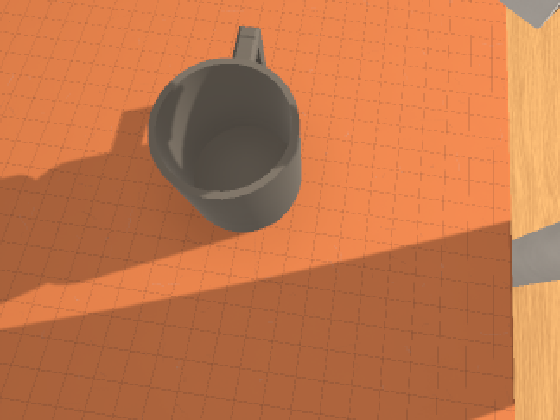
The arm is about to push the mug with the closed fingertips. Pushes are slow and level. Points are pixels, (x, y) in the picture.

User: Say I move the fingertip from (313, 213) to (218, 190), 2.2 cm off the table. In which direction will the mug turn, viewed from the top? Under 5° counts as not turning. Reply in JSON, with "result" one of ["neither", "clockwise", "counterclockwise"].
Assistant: {"result": "clockwise"}
